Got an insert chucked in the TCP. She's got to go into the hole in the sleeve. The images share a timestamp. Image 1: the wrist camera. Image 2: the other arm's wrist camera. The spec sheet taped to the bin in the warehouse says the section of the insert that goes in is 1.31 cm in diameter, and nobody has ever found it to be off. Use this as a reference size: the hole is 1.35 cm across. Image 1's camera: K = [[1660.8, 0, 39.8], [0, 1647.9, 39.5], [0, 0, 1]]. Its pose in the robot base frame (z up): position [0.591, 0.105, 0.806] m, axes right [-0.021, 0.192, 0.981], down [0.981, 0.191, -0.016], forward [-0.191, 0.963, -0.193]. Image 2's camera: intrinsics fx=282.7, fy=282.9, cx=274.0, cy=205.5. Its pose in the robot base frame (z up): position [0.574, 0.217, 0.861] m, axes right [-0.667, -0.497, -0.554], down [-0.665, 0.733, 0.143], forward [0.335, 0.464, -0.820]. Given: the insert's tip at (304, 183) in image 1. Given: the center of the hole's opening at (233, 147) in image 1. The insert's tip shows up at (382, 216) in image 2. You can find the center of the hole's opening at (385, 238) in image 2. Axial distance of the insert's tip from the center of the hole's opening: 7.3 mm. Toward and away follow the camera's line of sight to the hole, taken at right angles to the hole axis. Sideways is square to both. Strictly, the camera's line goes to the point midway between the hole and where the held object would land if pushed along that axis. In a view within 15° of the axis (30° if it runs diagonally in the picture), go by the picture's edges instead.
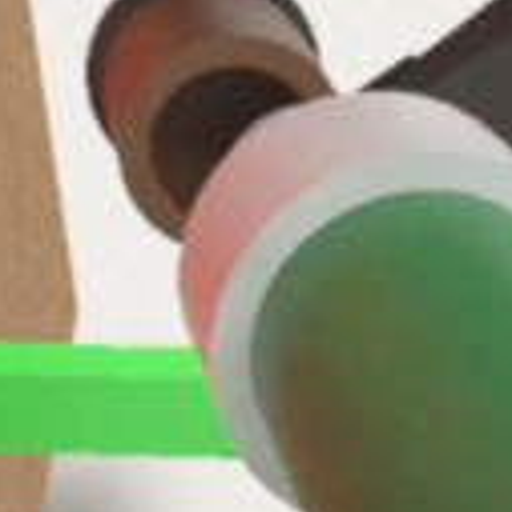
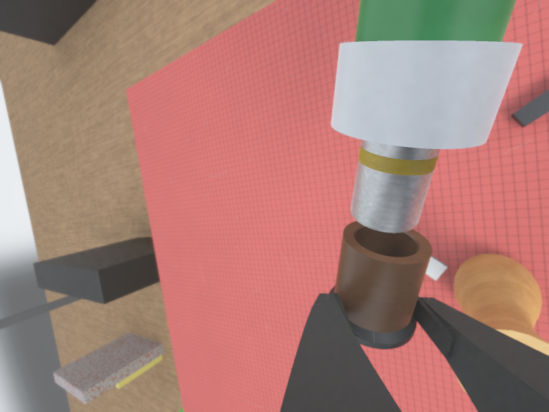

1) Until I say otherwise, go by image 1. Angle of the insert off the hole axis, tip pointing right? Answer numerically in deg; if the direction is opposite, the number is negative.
-3
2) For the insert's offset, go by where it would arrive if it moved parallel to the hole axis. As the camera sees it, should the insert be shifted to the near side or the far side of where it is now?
the near side
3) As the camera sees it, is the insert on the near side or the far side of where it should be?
the far side
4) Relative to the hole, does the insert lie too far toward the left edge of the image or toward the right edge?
It lies too far toward the right edge.
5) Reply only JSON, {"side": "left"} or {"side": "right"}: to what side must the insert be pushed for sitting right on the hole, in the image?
{"side": "left"}
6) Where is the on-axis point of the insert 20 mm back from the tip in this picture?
(372, 282)
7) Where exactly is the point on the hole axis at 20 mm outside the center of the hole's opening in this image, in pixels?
(273, 241)
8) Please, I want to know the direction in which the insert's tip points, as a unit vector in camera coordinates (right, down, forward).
[-0.07, -0.24, 0.97]
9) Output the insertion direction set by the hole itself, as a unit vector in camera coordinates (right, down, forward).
[-0.02, -0.26, 0.96]
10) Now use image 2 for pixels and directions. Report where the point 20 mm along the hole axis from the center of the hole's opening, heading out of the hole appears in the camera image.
(405, 151)
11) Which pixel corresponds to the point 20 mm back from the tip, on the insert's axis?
(405, 115)
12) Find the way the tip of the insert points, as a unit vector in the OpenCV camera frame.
[-0.02, 0.88, 0.47]
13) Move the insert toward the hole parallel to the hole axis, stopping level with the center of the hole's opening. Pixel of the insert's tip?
(376, 246)
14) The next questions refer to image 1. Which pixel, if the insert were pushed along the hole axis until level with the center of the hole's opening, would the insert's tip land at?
(288, 152)
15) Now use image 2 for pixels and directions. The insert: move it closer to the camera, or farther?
Farther
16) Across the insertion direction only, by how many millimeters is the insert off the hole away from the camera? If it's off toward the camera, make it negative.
-4.2 mm
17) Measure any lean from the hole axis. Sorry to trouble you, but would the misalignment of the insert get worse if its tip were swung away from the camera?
Yes
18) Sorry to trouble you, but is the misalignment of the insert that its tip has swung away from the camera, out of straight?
Yes
